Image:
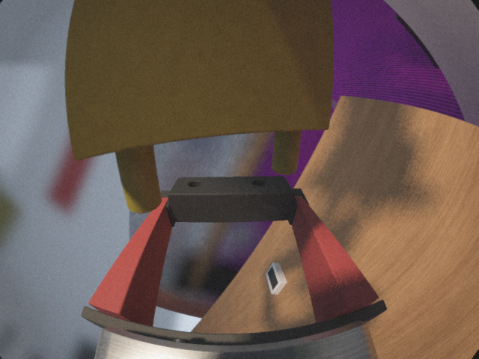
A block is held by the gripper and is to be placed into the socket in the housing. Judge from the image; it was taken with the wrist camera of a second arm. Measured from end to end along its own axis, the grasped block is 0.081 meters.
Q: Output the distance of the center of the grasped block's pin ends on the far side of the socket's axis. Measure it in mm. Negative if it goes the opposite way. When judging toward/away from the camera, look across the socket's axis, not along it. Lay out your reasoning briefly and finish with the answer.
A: Tip at [226, 185], socket at [226, 183]
Gap along the axis ≈ 30.4 mm
Pushed straight in, it lands at [229, 262]
Its miss has a component of 73.8 px nearer to the camera
Scale that way ≈ 1.16 px/mm
Offset = 73.8 / 1.16 = 63.6 mm
So: -63.6

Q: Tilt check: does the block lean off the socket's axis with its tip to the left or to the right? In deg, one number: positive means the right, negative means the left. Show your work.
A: Tip at [226, 185]
30 mm back along its center line: [227, 62]
If it were straight, that would be at [224, 62]
The difference has a component of 3.0 px to the right
At about 4.54 px/mm, that's 3.0 / 4.54 = 0.7 mm
Its tail end leans asin(0.7 / 30) = 1° that way, so its tip points to the left
So: -1

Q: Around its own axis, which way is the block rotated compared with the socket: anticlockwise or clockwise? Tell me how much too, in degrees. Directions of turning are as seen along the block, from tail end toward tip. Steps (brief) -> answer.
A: Across its tip, its midline runs from [129, 208] to [291, 168]
Matched to the socket, that would run from [138, 184] to [315, 185]
So it's rolled about 30° anticlockwise
So: Anticlockwise, 30°

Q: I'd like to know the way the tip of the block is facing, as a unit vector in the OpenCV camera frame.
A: [-0.02, 0.91, 0.42]

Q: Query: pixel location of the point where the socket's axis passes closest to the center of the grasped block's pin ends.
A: [225, 136]
